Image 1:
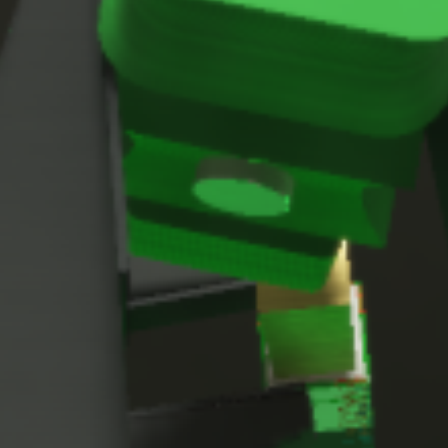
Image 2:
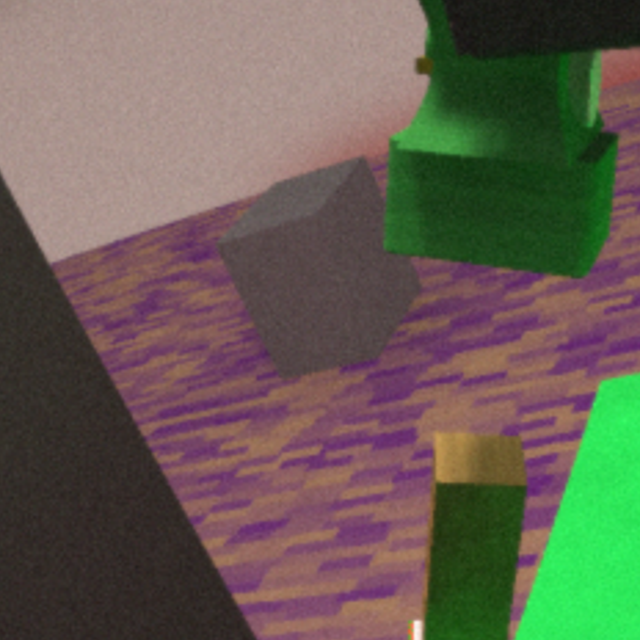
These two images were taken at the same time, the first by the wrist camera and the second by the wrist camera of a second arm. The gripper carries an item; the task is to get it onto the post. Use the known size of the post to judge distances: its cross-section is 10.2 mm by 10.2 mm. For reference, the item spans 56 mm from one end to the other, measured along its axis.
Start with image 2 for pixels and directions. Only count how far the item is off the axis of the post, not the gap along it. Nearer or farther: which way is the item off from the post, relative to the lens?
Nearer
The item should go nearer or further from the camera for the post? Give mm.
Further, 4.2 mm.
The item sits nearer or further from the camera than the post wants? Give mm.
Nearer, 4.2 mm.
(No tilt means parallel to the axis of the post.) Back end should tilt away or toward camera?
toward
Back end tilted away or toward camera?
away
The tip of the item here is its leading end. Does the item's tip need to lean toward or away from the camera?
It needs to lean away from the camera.
